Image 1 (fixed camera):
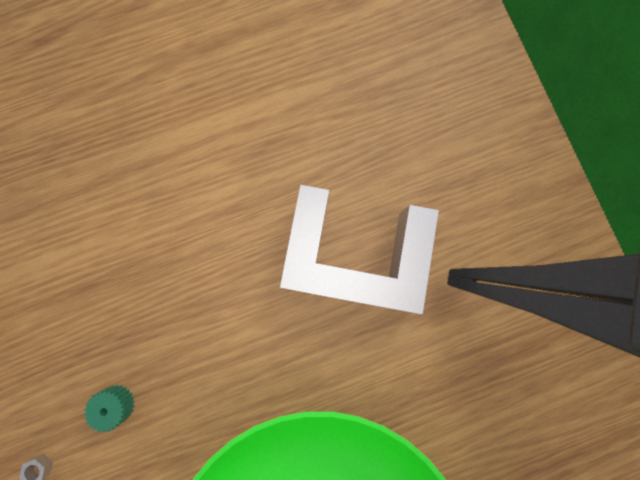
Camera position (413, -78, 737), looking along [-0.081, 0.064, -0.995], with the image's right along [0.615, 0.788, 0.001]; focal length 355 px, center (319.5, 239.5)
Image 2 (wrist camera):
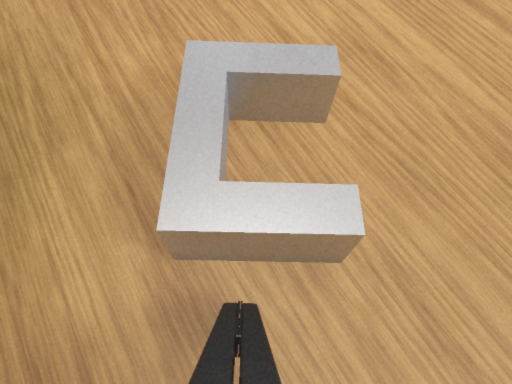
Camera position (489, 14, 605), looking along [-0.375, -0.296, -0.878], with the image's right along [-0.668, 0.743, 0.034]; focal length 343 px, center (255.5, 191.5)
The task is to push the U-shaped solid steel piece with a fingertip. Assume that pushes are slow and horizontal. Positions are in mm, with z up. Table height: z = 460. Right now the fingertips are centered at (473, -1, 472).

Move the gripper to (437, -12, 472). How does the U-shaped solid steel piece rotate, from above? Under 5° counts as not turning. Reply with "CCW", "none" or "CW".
CCW
